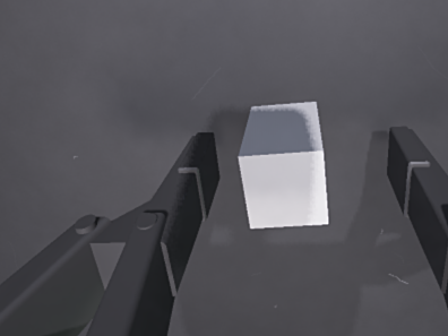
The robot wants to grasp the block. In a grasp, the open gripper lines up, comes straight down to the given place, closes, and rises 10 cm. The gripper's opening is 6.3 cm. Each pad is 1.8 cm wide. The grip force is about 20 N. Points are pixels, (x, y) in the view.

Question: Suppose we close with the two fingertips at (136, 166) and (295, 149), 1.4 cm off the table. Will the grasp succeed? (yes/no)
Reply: no
